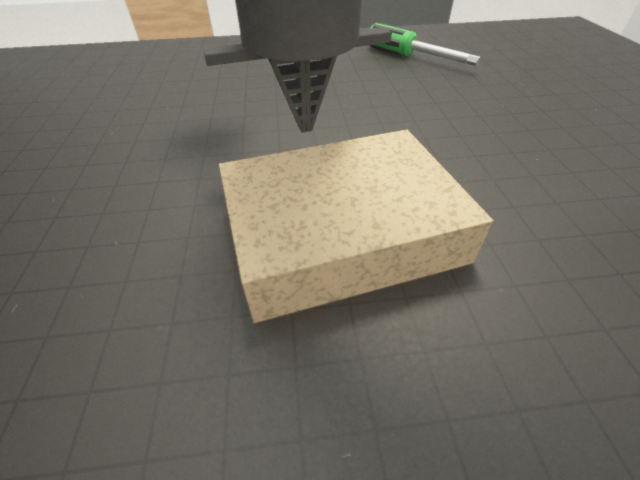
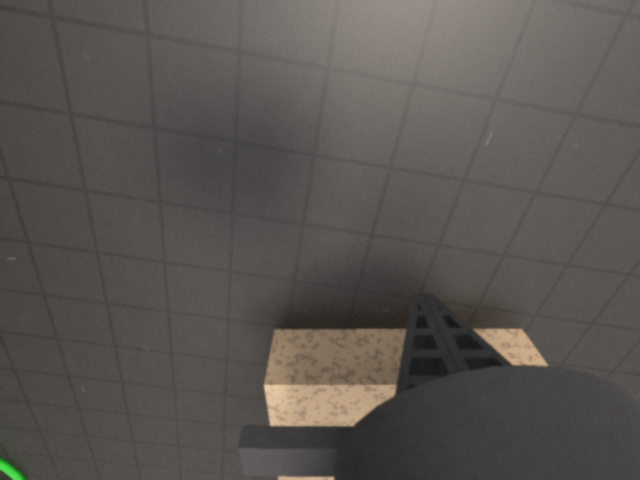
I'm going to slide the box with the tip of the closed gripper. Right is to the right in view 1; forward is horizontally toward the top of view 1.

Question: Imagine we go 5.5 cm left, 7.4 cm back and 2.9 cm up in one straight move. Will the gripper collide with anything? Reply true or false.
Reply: false
